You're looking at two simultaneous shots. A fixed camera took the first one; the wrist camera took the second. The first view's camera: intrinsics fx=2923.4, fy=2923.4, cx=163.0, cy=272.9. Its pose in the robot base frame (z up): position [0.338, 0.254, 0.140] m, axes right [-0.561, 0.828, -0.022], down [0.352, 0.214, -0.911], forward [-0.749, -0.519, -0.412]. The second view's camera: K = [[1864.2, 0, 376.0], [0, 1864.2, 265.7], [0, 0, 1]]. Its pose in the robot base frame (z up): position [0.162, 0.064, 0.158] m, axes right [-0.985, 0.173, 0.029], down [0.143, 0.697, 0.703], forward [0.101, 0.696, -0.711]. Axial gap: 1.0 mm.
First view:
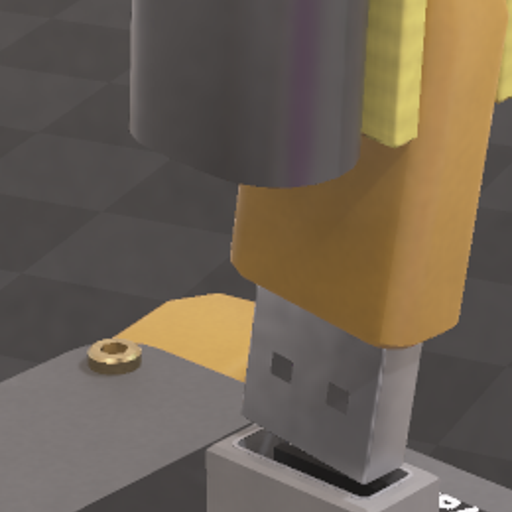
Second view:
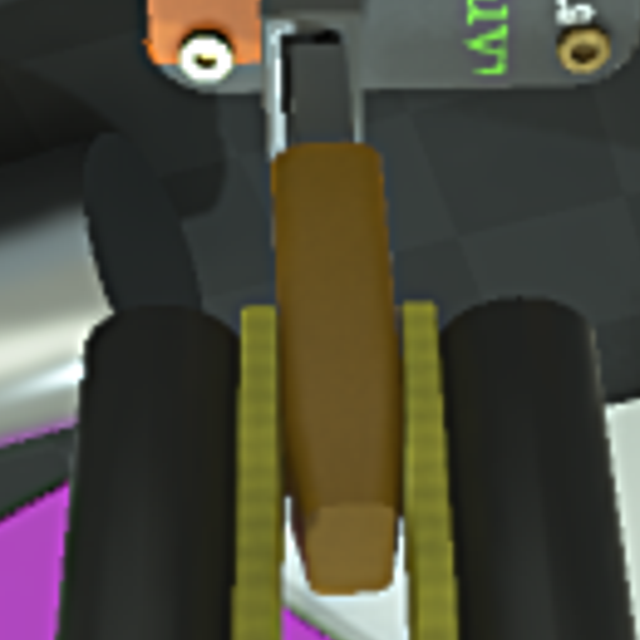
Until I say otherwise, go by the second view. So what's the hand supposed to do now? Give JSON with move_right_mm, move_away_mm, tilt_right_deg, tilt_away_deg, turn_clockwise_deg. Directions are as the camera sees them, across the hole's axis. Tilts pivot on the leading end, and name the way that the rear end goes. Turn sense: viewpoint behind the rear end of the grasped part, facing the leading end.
{"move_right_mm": -0.5, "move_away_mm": 0.6, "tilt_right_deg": -2, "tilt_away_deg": -7, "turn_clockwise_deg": 0}
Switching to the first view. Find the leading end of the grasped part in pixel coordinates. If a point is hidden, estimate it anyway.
[320, 441]
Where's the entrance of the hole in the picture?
[321, 458]
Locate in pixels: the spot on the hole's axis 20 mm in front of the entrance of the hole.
[321, 201]
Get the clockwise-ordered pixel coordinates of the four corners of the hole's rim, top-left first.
[233, 444], [279, 420], [411, 474], [365, 499]
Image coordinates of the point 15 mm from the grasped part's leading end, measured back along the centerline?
[347, 257]
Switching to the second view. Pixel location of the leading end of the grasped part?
[319, 95]
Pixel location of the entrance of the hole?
[312, 93]
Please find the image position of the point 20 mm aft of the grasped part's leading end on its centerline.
[332, 294]
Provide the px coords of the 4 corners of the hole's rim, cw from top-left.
[278, 31], [342, 29], [344, 151], [283, 152]
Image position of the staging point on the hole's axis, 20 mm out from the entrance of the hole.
[313, 268]
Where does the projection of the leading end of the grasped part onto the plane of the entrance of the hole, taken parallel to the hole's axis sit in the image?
[319, 87]
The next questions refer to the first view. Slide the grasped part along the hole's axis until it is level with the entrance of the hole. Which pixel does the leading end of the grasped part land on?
[320, 453]
